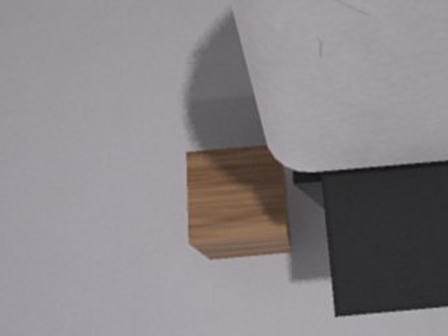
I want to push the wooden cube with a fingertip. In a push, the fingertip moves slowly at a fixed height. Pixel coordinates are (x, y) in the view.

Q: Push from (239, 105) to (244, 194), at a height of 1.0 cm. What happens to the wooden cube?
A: It slides along with almost no turn.
